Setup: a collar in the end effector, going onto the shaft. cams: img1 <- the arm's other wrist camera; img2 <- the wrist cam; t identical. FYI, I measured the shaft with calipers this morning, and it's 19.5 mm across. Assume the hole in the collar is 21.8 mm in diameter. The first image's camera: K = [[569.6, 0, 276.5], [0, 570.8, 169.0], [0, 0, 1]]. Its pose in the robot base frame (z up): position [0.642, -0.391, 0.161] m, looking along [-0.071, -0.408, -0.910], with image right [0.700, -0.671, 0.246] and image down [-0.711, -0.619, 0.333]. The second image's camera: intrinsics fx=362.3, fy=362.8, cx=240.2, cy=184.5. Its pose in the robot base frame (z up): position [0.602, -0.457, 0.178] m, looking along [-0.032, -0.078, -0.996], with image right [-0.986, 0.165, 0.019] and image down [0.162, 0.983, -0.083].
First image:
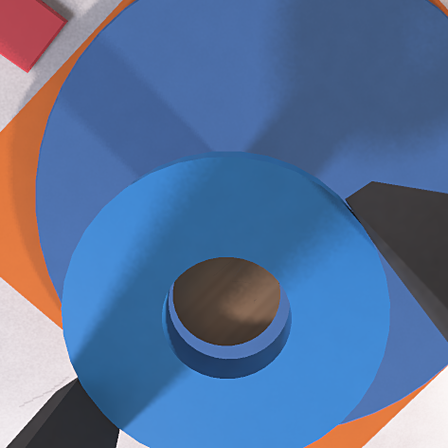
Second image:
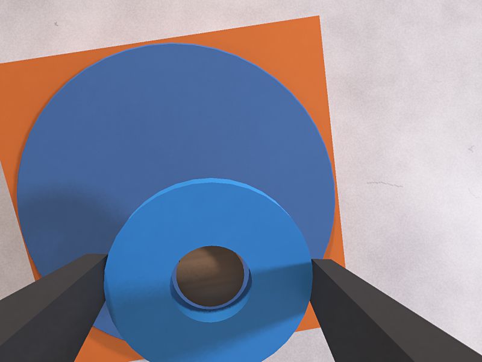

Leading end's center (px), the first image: (229, 302)
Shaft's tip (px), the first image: (226, 295)
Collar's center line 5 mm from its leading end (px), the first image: (227, 314)
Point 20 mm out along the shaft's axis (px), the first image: (222, 345)
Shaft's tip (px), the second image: (210, 275)
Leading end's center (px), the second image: (210, 273)
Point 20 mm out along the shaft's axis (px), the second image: (208, 312)
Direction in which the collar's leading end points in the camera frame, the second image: [-0.10, -0.19, 0.98]
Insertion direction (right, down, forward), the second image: [-0.06, -0.19, 0.98]
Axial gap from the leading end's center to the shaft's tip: 1.2 mm
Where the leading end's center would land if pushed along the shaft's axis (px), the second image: (210, 272)
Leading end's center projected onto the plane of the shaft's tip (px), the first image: (229, 300)
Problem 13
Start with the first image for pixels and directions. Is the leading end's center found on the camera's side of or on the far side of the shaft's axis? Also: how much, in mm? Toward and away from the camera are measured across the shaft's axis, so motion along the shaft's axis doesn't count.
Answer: Far side, 0.9 mm
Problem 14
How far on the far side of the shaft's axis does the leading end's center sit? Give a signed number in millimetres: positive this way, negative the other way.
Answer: 0.9
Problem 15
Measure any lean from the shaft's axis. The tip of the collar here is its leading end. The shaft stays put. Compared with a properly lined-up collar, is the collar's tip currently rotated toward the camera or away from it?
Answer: The tip is rotated 2° toward the camera.
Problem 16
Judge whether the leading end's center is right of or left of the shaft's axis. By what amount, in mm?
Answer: Right, 0.6 mm
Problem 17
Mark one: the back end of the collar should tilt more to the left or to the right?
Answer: right
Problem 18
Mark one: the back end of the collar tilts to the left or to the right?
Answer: left
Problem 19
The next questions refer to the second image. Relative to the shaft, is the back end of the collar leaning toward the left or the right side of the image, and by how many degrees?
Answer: Toward the right side, 2 degrees
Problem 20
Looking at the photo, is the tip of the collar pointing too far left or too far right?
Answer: It's pointing too far left.
